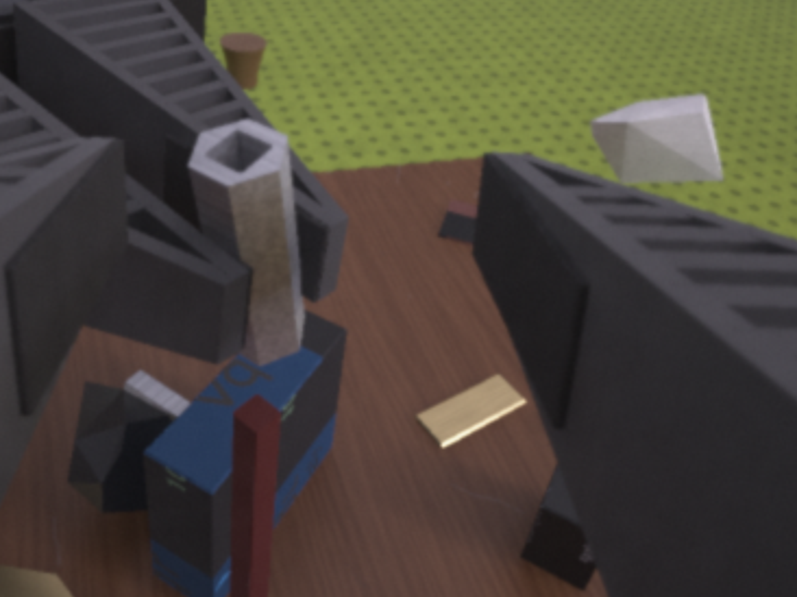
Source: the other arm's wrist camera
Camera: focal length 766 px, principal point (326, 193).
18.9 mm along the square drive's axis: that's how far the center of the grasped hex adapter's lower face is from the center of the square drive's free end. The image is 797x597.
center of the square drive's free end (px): (257, 412)
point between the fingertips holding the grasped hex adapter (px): (286, 287)
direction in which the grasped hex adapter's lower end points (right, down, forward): [0.04, 0.73, 0.68]
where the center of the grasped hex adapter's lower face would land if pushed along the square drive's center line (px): (262, 407)

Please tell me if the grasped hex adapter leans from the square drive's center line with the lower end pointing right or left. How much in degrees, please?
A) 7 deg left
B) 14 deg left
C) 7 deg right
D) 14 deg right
C

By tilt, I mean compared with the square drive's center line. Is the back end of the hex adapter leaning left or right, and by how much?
Left, 7°

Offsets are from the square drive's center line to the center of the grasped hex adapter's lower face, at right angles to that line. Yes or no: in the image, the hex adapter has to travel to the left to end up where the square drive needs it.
Yes

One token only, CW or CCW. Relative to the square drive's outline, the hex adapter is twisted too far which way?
CCW

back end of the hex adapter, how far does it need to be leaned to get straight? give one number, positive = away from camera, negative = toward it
+8°

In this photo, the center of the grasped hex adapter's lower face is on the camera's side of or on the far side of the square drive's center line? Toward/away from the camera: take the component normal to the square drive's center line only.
far side

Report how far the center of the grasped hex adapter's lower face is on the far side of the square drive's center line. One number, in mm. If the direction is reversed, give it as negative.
1.1
